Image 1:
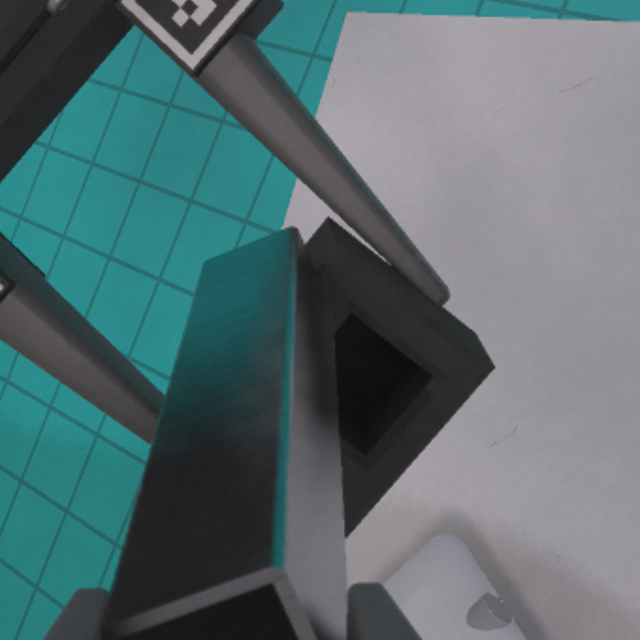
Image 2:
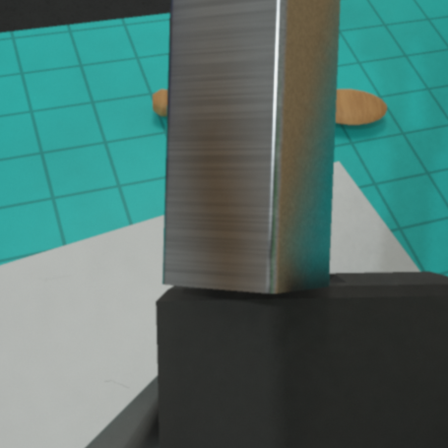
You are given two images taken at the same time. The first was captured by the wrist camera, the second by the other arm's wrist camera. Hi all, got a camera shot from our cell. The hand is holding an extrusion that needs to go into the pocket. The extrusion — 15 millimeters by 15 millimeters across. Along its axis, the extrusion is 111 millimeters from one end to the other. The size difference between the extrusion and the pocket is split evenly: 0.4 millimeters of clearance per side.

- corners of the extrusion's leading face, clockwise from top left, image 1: x=199, y=262, x=296, y=223, x=335, y=317, x=240, y=354
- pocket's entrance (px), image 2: x=275, y=279
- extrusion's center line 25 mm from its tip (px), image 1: x=262, y=341
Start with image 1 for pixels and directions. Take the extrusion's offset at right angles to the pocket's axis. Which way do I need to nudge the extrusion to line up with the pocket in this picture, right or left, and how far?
Right, 14 mm
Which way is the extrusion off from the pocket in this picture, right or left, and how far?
Left, 14 mm
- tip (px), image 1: x=267, y=290
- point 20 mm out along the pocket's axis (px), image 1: x=369, y=430
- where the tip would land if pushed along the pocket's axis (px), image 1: x=267, y=289
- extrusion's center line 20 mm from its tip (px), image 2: x=254, y=115
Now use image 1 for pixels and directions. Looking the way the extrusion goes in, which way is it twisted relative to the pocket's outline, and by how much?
Clockwise, 29°
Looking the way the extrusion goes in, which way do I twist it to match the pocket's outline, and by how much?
Counterclockwise, 29°
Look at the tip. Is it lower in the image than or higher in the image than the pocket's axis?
higher
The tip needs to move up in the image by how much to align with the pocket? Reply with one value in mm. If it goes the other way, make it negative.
-15
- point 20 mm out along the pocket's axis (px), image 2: x=273, y=140
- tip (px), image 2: x=248, y=285
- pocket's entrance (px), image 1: x=359, y=388
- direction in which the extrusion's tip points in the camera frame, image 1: [0.04, -0.33, 0.94]
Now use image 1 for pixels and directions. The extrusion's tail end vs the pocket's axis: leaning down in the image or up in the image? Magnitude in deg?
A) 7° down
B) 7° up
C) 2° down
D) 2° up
C
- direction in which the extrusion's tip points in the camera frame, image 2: [-0.04, 1.00, 0.05]
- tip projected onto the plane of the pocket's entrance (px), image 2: x=248, y=290
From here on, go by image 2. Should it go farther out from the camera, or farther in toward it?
Farther out from the camera, 20 mm.
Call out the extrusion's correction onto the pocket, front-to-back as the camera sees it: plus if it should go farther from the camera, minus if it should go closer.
+20 mm
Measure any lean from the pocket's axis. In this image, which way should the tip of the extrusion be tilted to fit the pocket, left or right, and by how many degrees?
Right, 3 degrees
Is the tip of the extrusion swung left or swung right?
It's swung left.
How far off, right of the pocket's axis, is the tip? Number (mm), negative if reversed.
-4
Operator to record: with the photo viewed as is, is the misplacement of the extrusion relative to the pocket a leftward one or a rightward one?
Leftward
